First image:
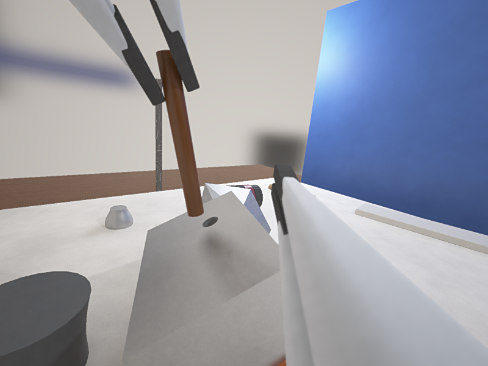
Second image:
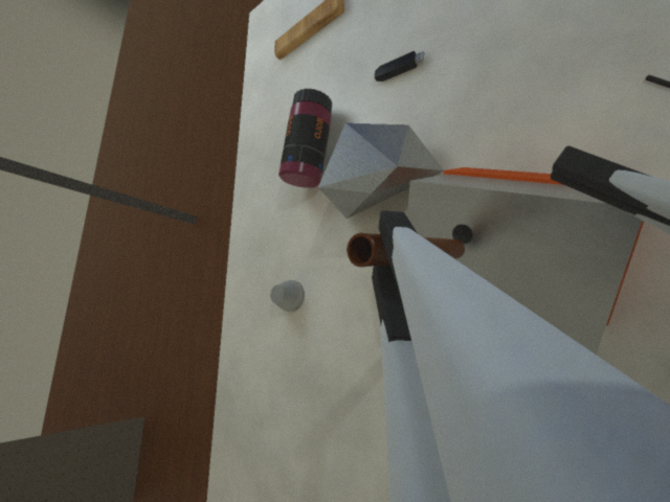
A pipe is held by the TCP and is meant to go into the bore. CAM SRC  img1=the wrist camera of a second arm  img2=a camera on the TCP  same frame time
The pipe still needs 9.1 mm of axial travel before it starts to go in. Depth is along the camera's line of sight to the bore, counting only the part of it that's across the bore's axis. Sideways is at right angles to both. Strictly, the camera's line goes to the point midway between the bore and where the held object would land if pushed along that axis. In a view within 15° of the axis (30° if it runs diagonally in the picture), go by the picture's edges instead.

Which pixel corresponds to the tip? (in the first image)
(195, 212)

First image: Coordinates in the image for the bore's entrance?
(210, 221)

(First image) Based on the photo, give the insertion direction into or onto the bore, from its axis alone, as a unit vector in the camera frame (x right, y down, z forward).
[0.35, 0.87, 0.36]

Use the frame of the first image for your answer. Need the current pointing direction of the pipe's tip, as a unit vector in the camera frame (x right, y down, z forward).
[0.09, 0.93, 0.35]

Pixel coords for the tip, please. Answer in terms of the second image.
(454, 249)

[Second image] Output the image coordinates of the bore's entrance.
(462, 234)

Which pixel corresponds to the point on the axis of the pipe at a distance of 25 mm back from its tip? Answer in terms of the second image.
(434, 249)

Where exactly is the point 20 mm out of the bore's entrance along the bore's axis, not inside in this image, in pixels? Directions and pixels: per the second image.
(443, 244)

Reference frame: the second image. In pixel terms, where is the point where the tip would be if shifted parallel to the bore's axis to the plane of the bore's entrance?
(462, 244)

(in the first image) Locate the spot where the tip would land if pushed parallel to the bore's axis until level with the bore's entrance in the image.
(202, 226)

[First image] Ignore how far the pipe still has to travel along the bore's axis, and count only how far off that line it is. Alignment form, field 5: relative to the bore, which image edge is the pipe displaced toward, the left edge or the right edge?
Left edge

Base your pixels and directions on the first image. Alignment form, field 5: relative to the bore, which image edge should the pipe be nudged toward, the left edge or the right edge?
Right edge

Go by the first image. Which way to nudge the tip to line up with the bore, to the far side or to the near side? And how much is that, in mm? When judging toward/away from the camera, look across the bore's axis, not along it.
Far side, 0.7 mm

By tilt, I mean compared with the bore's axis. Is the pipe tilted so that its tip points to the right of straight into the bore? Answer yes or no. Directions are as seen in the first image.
no

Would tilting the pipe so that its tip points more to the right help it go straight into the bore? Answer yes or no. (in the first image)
yes
